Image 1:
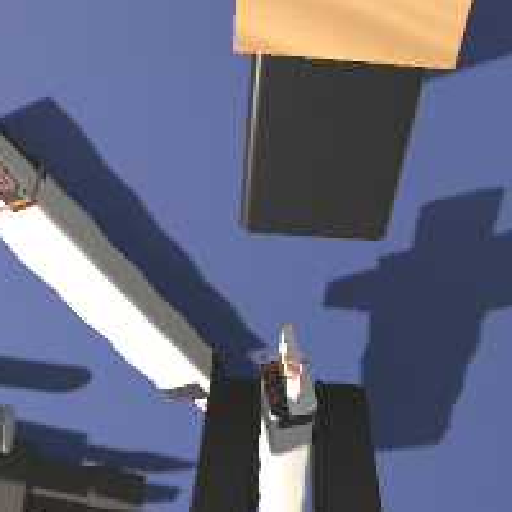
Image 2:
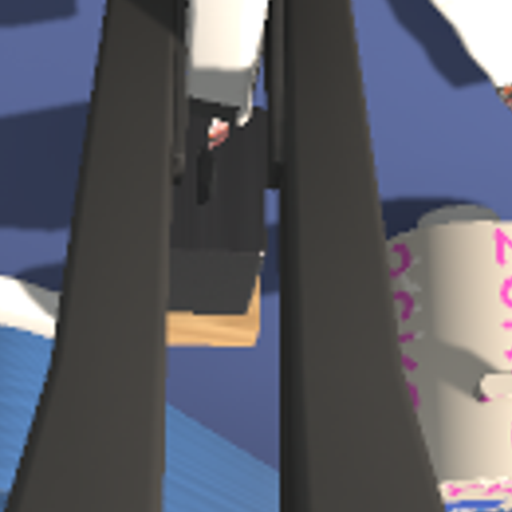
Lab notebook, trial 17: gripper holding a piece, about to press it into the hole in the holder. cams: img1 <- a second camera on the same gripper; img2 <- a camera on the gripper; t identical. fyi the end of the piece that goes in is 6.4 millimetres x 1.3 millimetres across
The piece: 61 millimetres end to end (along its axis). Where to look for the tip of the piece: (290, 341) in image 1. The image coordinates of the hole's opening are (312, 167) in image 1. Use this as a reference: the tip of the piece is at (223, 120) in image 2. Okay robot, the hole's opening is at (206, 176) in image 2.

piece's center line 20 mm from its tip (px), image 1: (285, 425)
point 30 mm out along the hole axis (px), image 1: (286, 340)
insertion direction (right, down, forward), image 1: [0.11, -0.68, -0.73]
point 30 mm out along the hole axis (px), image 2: (228, 48)
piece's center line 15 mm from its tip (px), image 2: (227, 43)
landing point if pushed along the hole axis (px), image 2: (206, 212)
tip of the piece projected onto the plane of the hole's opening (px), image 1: (311, 200)
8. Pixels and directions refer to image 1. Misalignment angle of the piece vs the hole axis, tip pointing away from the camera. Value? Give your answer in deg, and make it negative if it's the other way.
-1
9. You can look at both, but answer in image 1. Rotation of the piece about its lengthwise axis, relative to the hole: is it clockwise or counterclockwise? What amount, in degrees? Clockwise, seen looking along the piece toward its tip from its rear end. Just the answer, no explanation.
12° clockwise
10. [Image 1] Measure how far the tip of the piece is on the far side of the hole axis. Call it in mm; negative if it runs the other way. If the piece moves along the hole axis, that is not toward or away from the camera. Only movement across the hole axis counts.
-4
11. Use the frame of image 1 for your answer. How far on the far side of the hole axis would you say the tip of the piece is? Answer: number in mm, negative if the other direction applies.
-4
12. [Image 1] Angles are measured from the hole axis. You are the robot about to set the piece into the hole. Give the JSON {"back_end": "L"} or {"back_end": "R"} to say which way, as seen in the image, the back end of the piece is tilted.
{"back_end": "R"}
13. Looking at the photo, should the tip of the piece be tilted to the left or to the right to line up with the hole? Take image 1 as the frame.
To the right.
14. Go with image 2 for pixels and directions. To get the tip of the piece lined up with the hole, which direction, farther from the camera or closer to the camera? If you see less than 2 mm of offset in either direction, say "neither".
farther
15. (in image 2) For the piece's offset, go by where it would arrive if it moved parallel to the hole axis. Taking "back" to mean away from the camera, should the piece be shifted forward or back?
back
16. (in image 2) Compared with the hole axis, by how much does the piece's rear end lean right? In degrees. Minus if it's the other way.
-3
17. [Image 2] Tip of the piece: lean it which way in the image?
Left
